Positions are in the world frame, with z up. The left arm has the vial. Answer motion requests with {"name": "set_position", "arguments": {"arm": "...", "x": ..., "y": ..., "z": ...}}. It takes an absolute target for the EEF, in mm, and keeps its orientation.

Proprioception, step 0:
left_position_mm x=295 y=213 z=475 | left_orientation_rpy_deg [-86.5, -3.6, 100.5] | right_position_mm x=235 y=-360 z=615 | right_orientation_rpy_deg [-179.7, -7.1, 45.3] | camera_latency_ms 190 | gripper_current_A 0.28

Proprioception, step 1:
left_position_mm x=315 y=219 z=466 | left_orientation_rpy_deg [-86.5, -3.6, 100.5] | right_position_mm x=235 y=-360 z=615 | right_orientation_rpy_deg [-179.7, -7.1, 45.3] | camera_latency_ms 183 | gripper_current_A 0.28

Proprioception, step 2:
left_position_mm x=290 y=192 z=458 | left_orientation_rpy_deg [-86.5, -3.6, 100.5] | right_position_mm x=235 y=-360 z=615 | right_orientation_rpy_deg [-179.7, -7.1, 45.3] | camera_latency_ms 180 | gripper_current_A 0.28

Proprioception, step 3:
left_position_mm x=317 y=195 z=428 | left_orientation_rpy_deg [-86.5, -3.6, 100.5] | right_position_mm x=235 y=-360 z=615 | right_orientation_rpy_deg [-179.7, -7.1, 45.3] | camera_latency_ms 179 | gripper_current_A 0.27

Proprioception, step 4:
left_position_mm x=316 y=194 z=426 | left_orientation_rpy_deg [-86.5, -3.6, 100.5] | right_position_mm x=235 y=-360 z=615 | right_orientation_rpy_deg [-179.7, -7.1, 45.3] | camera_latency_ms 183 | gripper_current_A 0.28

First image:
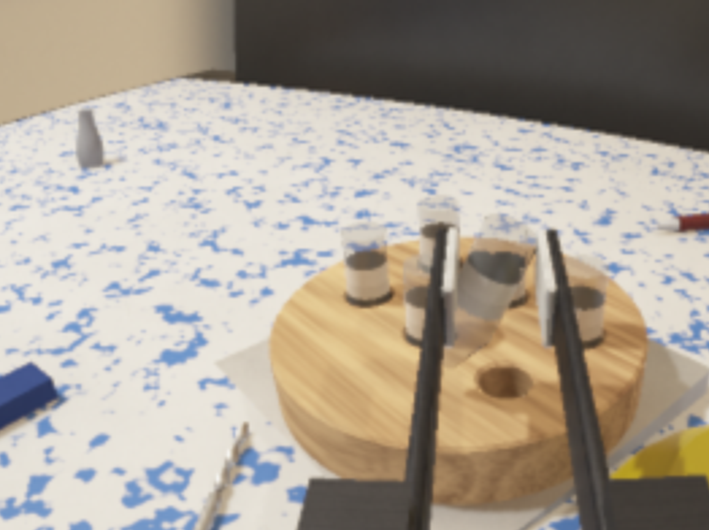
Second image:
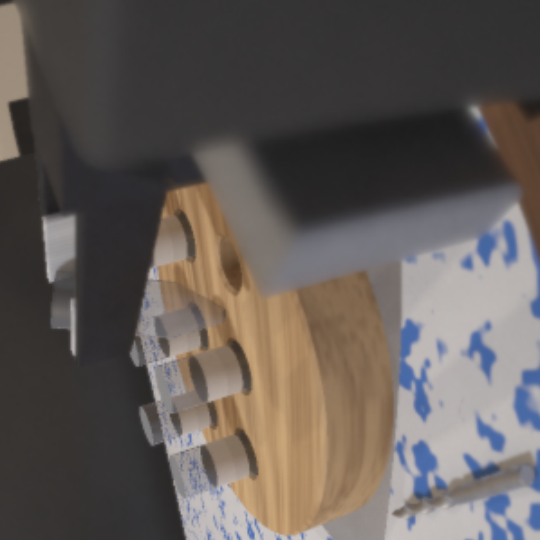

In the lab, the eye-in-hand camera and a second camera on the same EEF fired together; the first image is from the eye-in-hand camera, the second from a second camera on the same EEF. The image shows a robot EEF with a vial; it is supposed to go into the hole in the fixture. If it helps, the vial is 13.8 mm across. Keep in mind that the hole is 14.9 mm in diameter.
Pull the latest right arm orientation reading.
[-179.7, -7.1, 45.3]
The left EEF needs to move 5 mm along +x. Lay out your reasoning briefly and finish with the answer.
Now at x=316 y=194 z=426
Move by x=5 y=0 z=0
x: 316 + 5 = 321
y: 194 + 0 = 194
z: 426 + 0 = 426
=> {"name": "set_position", "arguments": {"arm": "left", "x": 321, "y": 194, "z": 426}}
